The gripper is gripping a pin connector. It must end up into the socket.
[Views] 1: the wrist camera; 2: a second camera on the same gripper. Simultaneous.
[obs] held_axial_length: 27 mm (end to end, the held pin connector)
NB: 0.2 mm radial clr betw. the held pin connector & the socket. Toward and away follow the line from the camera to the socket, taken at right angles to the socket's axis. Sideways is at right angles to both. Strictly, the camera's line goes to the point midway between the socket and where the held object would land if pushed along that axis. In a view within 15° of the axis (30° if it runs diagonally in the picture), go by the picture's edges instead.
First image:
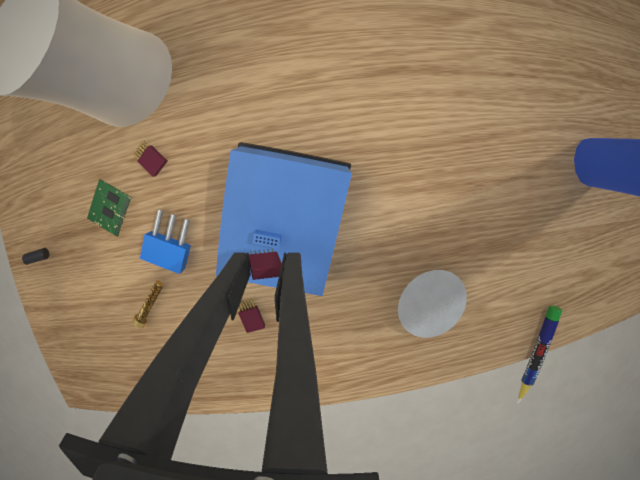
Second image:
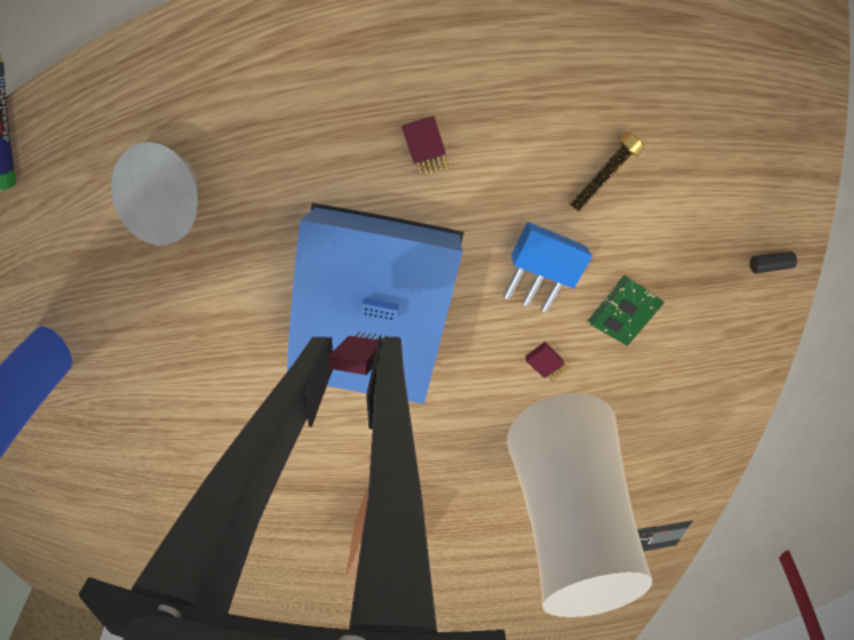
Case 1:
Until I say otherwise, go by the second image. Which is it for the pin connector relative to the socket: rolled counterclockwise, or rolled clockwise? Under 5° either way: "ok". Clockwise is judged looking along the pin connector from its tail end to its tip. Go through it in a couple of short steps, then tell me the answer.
Across its tip, its midline runs from (359, 335) to (386, 338)
Matched to the socket, that would run from (359, 332) to (386, 341)
So it's rolled about 12° counterclockwise
=> Counterclockwise
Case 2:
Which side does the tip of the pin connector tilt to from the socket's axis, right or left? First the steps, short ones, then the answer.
Tip at (373, 336)
20 mm back along its center line: (354, 357)
If it were straight, that would be at (367, 360)
The difference has a component of 13.1 px left
At about 2.5 px/mm, that's 13.1 / 2.5 = 5.2 mm
Its tail end leans asin(5.2 / 20) = 15° that way, so its tip points right
=> Right
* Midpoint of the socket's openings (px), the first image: (266, 241)
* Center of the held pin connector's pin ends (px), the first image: (261, 252)
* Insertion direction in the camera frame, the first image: [-0.01, -0.34, 0.94]
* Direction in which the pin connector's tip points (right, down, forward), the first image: [-0.27, -0.37, 0.89]
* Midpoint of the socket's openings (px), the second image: (378, 314)
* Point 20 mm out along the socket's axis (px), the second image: (374, 333)
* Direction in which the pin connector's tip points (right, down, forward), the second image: [0.27, -0.38, 0.88]
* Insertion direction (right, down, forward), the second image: [0.01, -0.43, 0.90]
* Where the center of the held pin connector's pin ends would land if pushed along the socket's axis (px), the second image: (378, 315)
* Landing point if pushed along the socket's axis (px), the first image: (266, 239)
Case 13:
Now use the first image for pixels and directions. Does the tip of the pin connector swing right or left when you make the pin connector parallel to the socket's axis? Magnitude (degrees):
Right, 15°
